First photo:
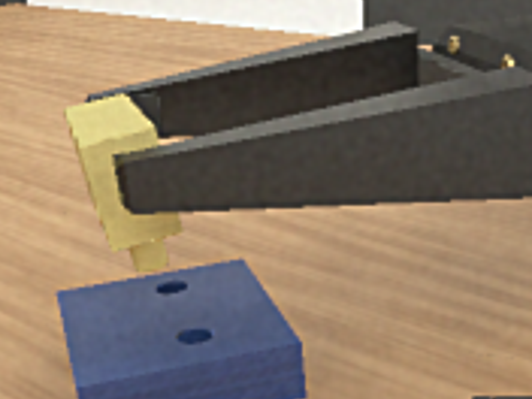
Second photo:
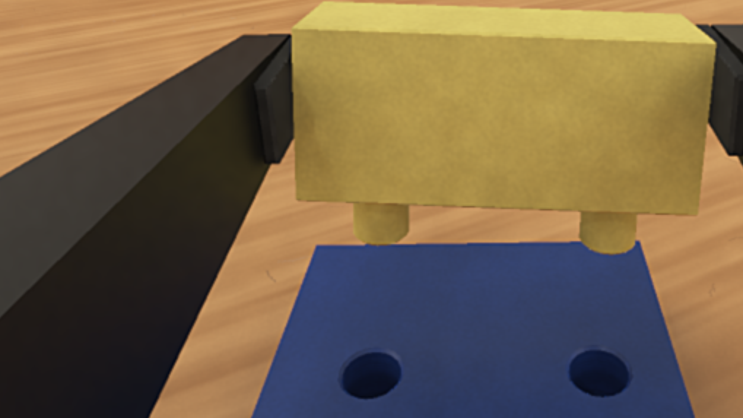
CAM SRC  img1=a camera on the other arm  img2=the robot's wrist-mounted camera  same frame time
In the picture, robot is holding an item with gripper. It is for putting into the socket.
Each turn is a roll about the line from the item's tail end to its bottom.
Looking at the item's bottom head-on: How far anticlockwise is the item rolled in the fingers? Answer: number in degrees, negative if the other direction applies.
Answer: 0
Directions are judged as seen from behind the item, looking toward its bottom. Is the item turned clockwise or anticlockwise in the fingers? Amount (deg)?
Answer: 0°
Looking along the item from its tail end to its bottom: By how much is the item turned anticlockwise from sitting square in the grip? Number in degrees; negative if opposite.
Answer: 0
